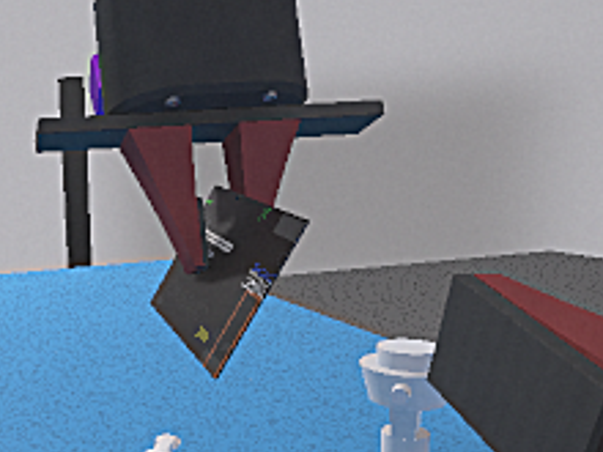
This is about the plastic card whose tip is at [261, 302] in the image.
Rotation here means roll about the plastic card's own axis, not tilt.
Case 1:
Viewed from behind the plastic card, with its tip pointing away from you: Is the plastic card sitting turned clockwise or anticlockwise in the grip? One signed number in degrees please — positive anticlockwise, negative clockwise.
30
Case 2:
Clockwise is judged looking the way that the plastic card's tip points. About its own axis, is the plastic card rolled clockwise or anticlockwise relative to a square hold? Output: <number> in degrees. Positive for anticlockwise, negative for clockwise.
30
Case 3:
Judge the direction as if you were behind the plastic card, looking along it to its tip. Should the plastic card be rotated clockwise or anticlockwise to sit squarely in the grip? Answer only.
Clockwise
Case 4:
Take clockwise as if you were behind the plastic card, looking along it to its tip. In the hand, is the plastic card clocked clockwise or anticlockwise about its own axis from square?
Anticlockwise
